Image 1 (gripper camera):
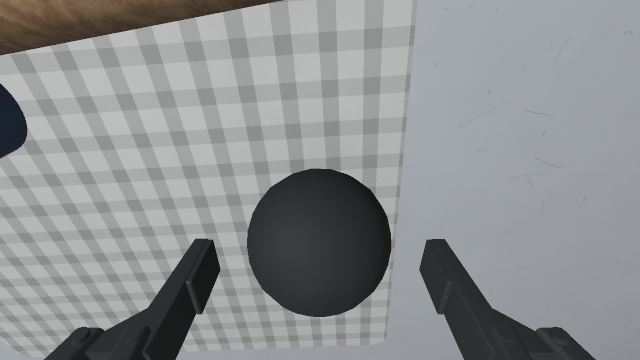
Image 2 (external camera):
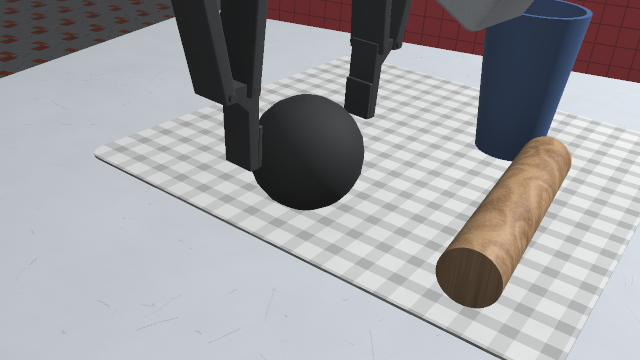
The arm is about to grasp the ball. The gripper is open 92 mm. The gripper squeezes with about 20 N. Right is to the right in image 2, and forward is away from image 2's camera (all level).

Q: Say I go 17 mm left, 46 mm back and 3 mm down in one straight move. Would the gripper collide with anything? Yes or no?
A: Yes
